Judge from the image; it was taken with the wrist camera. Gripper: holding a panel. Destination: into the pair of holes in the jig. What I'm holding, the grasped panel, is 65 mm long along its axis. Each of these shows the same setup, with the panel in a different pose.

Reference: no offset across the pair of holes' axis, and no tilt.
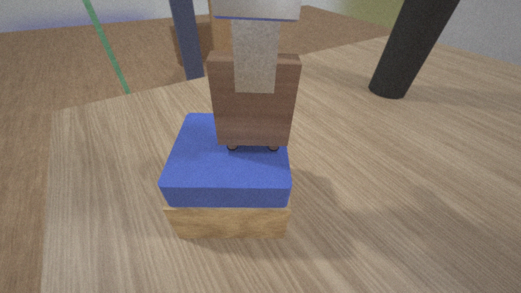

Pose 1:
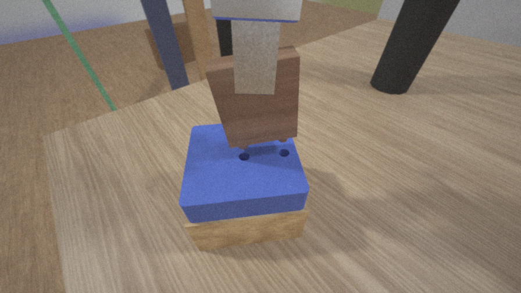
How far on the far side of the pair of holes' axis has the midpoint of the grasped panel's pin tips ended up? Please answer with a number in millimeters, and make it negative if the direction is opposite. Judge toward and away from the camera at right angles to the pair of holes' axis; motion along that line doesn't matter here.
6
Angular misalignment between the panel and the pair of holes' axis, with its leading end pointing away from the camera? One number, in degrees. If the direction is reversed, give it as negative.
2.7
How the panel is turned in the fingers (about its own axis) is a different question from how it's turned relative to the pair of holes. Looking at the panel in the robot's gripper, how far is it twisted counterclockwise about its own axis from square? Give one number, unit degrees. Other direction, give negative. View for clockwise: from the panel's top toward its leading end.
6.9
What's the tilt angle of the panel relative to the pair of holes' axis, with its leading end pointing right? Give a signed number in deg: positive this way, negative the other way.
5.6
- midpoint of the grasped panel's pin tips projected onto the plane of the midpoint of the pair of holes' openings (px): [263, 149]
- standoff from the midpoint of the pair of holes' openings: 7 mm

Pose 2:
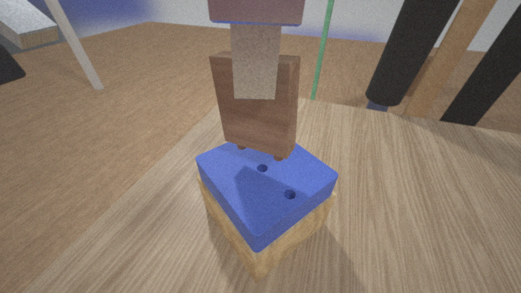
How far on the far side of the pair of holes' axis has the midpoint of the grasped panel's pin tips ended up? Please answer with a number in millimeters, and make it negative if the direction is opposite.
12
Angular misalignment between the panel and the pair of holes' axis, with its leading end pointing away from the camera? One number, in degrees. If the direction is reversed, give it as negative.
-4.2
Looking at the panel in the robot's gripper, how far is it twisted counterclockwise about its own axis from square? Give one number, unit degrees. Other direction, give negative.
-29.4
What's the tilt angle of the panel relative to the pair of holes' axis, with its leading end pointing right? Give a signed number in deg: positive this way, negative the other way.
3.7
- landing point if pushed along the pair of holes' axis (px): [259, 167]
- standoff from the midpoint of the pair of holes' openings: 15 mm

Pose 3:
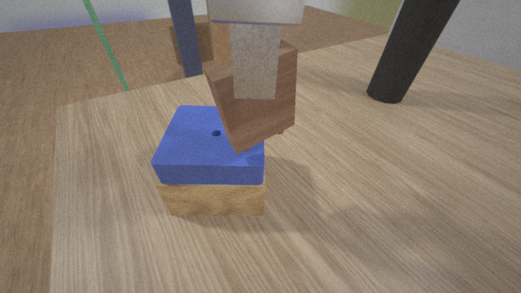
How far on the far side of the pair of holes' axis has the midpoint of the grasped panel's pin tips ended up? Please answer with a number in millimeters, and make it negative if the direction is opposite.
-20
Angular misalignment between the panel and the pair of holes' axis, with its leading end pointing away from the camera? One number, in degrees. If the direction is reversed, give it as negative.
7.4
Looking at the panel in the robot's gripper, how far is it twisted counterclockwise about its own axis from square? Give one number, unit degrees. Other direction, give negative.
28.5
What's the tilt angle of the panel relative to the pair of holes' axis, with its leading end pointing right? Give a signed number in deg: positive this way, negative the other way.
8.3
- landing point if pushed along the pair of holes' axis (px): [262, 149]
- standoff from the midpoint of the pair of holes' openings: 10 mm

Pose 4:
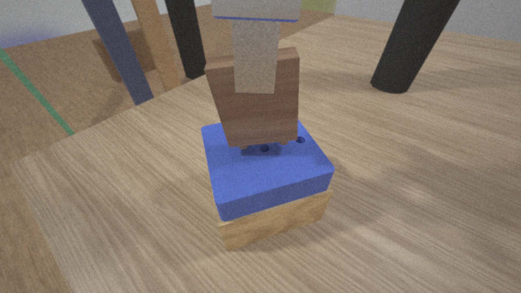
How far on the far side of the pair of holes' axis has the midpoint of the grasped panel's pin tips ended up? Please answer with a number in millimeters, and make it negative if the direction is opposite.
-6
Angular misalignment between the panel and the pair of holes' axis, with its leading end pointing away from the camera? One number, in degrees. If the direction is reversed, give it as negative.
1.9
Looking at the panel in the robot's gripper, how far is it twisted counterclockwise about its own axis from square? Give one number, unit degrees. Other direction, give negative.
1.5
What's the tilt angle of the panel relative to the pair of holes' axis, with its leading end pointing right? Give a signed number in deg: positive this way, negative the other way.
5.7
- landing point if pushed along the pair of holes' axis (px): [263, 148]
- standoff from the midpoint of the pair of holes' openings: 4 mm

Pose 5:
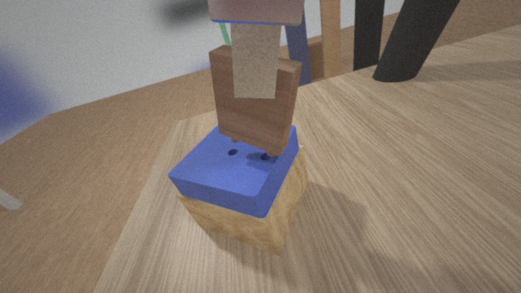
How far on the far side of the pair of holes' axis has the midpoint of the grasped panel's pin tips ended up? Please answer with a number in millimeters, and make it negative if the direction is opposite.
-4
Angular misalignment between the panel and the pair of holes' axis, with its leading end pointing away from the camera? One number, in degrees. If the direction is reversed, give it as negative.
10.8
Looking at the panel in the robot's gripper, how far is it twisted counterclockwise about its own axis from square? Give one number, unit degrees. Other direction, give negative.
-27.2
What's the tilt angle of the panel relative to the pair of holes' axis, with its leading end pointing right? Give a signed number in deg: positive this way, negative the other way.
-13.8
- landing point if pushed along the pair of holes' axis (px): [255, 154]
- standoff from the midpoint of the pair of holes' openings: 8 mm

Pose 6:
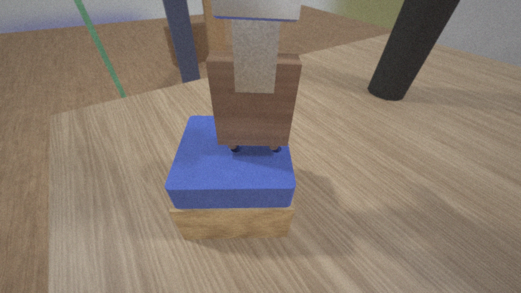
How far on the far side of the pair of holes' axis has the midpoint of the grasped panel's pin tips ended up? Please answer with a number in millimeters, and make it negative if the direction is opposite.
-2
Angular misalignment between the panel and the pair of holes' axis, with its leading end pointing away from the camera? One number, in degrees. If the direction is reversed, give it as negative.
0.0
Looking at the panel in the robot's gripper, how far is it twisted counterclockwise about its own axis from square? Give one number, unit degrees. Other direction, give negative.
0.0
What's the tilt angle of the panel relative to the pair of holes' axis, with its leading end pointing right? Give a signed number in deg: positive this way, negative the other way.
0.0
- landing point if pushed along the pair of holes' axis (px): [252, 150]
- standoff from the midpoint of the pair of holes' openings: 3 mm

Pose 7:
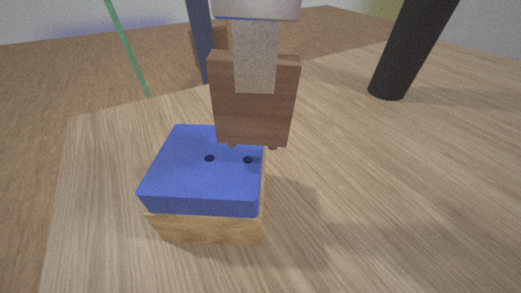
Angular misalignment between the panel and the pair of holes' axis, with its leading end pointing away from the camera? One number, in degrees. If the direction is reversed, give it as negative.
1.1
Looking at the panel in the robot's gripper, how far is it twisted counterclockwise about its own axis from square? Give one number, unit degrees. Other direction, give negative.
-3.2
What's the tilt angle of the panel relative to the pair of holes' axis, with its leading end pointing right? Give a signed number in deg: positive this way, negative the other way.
-2.8
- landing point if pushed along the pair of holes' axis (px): [252, 158]
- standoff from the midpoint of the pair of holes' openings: 13 mm
